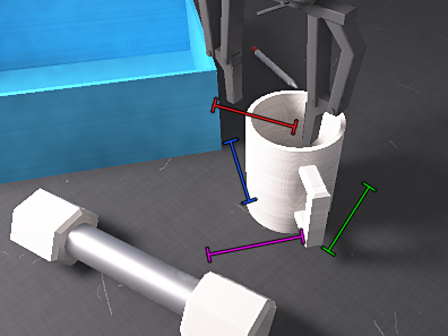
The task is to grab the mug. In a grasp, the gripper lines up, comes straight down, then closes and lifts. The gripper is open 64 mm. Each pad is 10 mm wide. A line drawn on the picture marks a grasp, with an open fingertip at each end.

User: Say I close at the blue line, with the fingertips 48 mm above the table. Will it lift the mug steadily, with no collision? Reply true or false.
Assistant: false
